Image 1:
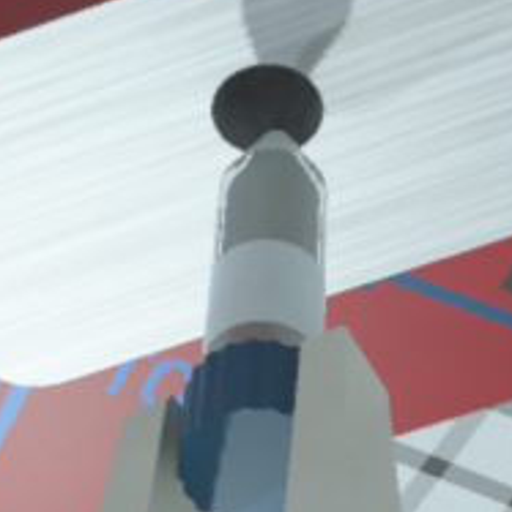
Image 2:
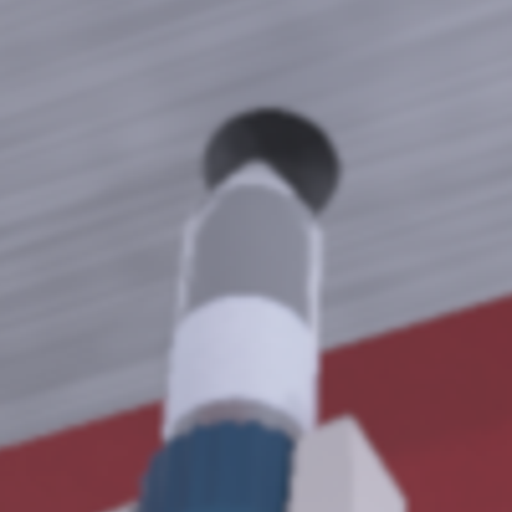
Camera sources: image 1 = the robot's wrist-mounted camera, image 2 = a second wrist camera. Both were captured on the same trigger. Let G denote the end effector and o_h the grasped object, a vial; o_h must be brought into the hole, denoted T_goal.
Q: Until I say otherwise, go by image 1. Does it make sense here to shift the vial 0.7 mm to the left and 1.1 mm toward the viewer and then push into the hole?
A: No. Tilt the vial's rear end 2 deg to the right and 2 deg away from the viewer, pivoting on its tip. Then make that move, and push it straight in.
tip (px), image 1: [276, 141]
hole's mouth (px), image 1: [267, 110]
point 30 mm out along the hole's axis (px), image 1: [268, 337]
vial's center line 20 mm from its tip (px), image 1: [267, 281]
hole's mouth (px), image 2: [271, 168]
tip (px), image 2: [256, 176]
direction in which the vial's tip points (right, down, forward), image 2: [0.01, -0.54, 0.84]
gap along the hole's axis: 3.0 mm
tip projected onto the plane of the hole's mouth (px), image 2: [260, 154]
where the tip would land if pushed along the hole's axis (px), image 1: [276, 121]
